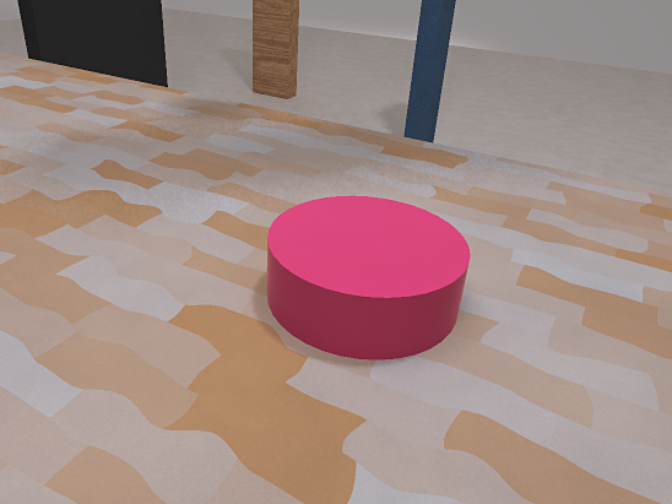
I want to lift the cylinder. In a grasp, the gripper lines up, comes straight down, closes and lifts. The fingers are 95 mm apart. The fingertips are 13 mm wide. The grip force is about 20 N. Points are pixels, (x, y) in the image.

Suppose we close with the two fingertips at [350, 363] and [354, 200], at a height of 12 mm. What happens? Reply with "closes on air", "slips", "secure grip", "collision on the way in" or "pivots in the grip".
secure grip
